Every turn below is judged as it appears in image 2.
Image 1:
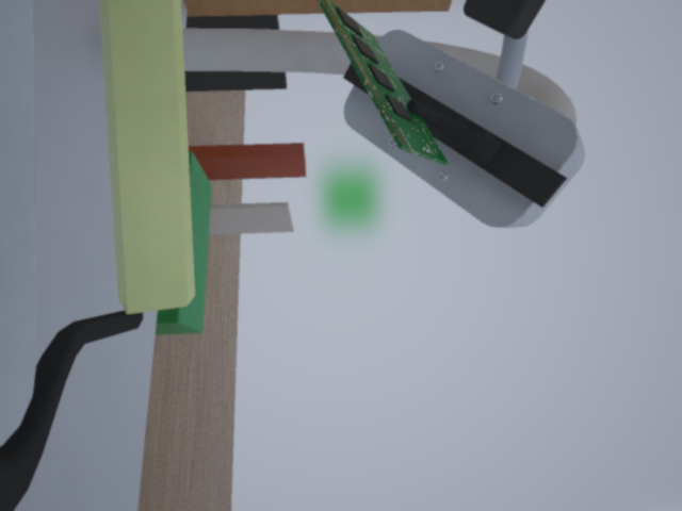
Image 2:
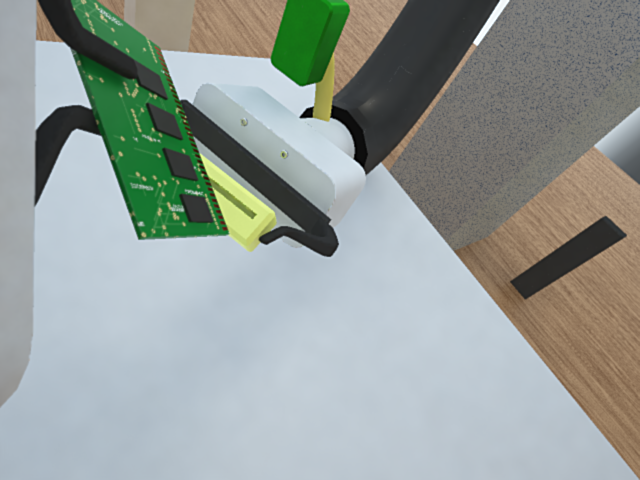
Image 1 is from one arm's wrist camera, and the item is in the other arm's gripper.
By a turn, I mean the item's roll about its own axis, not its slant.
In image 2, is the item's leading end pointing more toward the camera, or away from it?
Away

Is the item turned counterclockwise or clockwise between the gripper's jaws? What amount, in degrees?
Counterclockwise, 23°

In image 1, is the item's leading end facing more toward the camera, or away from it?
Toward
